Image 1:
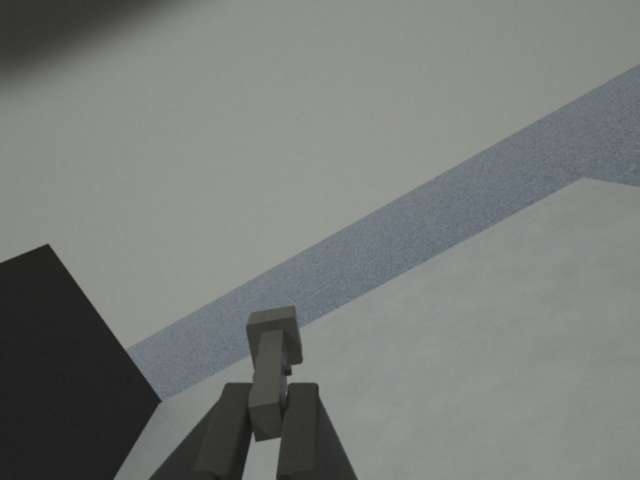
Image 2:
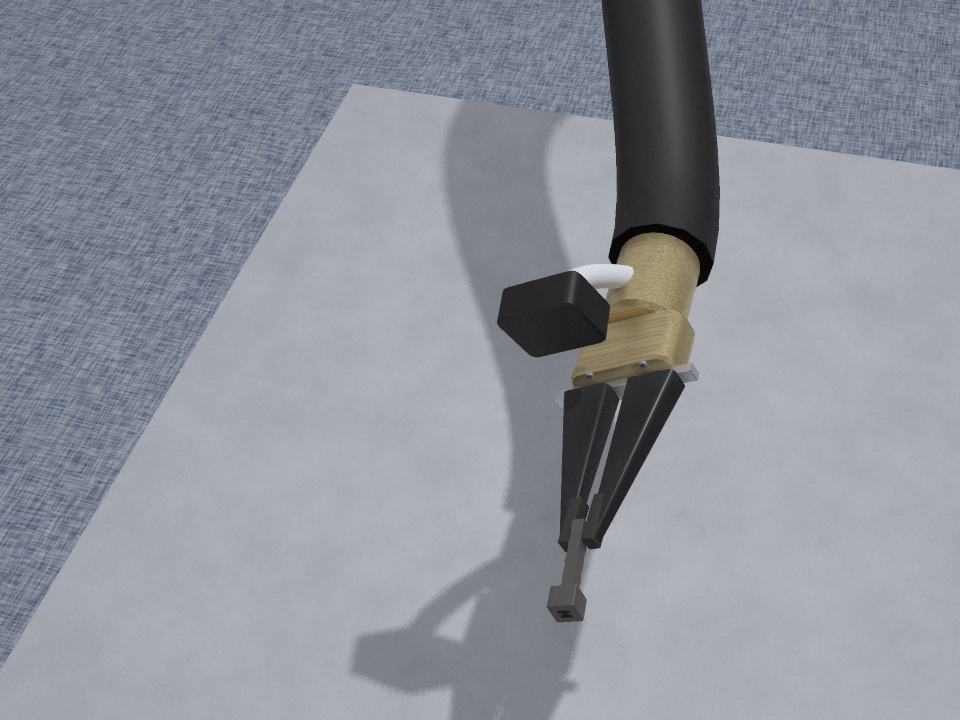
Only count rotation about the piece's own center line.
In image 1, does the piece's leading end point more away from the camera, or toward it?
Away
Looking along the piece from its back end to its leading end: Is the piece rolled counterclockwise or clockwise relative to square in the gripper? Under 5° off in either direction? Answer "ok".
Counterclockwise
